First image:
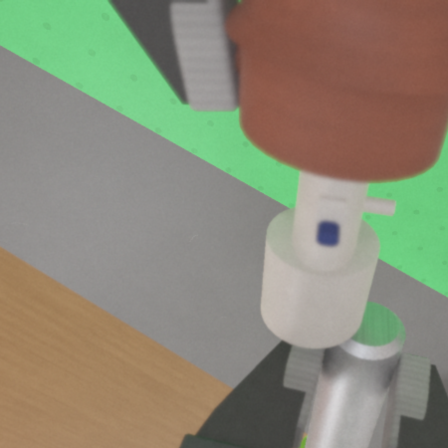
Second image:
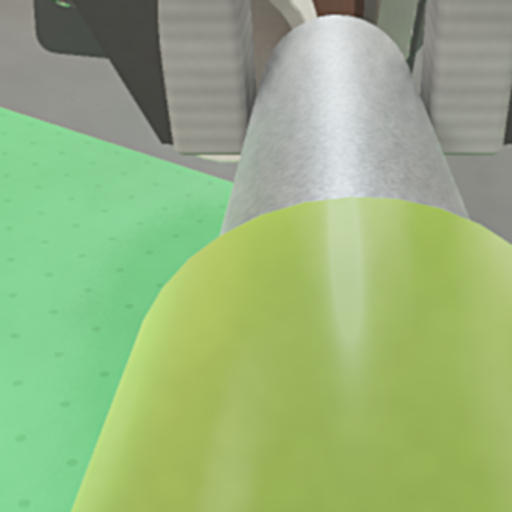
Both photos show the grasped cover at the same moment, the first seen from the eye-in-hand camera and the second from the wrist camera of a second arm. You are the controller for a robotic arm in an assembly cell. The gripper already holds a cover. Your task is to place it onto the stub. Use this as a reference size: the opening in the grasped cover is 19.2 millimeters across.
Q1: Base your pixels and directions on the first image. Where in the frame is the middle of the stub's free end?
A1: (369, 322)
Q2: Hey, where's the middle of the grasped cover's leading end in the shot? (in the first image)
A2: (312, 309)
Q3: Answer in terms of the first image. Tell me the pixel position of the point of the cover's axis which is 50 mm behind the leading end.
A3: (347, 100)
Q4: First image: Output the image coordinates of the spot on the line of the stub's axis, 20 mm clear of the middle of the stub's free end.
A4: (387, 258)
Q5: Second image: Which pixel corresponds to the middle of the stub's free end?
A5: (336, 94)
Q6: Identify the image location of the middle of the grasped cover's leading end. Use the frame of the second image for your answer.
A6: (223, 70)
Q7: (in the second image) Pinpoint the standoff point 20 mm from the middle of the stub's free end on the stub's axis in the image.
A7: (334, 57)
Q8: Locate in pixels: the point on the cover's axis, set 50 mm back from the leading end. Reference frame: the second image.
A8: (253, 3)
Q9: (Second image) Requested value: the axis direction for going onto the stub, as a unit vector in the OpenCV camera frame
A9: [0.02, 0.55, -0.83]
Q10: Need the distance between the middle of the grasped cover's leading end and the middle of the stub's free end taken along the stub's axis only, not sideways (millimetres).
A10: 2.5 mm
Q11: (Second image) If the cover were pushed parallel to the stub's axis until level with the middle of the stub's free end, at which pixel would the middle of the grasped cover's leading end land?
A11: (221, 75)
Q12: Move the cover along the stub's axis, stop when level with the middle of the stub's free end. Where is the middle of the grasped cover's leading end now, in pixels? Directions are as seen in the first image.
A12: (311, 316)
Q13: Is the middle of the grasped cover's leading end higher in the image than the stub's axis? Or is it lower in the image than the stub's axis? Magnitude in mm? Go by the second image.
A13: higher, 2.2 mm
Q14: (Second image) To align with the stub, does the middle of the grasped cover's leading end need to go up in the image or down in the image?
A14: down
